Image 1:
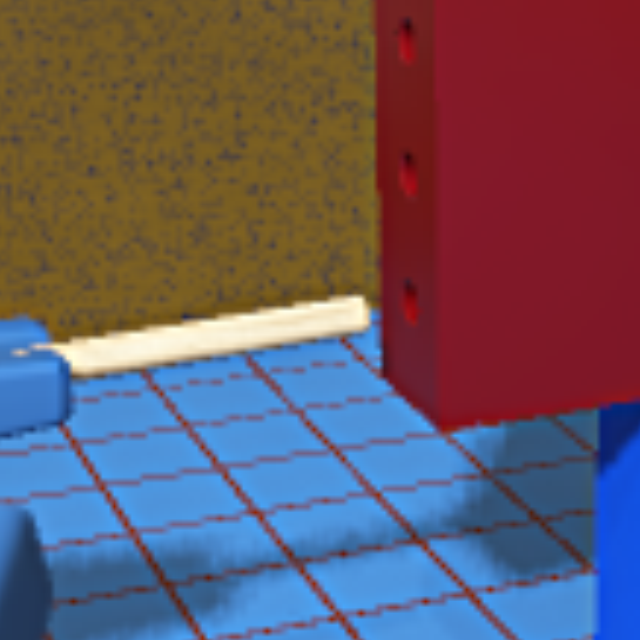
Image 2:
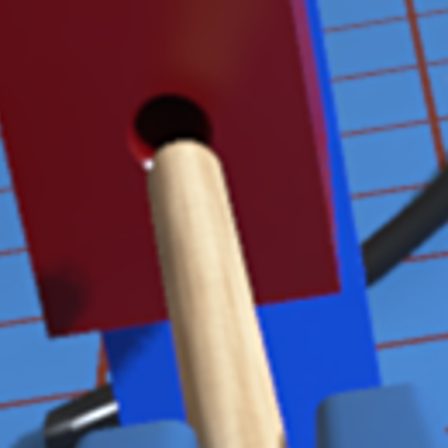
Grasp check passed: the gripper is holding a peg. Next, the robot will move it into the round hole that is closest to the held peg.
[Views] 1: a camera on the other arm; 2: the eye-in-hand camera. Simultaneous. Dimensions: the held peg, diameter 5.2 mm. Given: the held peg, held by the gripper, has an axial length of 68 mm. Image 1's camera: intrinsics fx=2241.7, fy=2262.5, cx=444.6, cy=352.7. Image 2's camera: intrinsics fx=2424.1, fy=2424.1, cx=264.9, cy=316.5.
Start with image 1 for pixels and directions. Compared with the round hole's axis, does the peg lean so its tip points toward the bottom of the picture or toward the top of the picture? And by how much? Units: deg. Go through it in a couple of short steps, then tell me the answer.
Tip at (362, 315)
30 mm back along its center line: (154, 349)
If it were straight, that would be at (148, 344)
The difference has a component of 5.7 px toward the bottom of the picture
At about 7.7 px/mm, that's 5.7 / 7.7 = 0.7 mm
Its tail end leans asin(0.7 / 30) = 1° that way, so its tip points toward the top of the picture
=> Up, 1 degree
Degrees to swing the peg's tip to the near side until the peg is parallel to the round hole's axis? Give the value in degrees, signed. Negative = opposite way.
5
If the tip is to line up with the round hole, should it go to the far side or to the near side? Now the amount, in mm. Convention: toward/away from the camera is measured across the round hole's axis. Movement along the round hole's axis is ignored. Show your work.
Image 1: tip at (362, 315), round hole at (409, 302)
Image 2: tip at (183, 175), round hole at (170, 133)
Let g be the gap along the axis, d the offset away from image 1's camera, and s the offset downward in image 1
s ≈ 0.8 mm
In image 1 it looks 6.6 mm out along the axis: 0.94 g + 0.34 d = 6.6
In image 2 it looks 1.1 mm across the axis (right is positive): -0.83 d + 0.55 s = 1.1
Solving: g = 7.3 mm, d = -0.8 mm
=> Far side, 0.8 mm
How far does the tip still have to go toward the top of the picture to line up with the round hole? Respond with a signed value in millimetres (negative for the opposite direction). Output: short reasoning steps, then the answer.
Tip at (362, 315), round hole at (409, 302)
Gap along the axis ≈ 7.4 mm
Pushed straight in, it lands at (412, 308)
Its miss has a component of 5.6 px toward the bottom of the picture
Scale that way ≈ 7.34 px/mm
Offset = 5.6 / 7.34 = 0.8 mm
=> 0.8
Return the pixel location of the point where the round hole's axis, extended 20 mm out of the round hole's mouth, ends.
(271, 321)
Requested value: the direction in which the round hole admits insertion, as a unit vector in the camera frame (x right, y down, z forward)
[0.93, -0.13, 0.35]
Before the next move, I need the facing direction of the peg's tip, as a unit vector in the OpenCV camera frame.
[0.89, -0.15, 0.43]
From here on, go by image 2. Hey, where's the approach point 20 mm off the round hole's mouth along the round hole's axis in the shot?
(163, 245)
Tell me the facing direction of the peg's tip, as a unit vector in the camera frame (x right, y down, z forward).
[-0.10, -0.42, 0.90]
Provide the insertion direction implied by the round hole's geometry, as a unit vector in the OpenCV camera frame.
[-0.01, -0.44, 0.90]
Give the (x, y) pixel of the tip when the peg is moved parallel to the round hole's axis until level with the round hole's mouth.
(185, 136)
